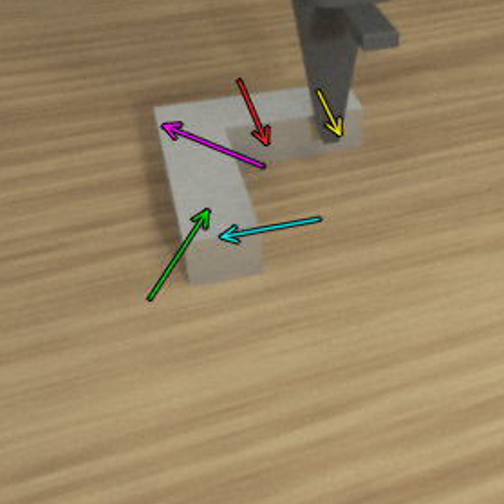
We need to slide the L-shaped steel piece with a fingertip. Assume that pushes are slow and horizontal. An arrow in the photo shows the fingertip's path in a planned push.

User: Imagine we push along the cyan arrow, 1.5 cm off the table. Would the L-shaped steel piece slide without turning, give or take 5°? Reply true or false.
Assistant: false
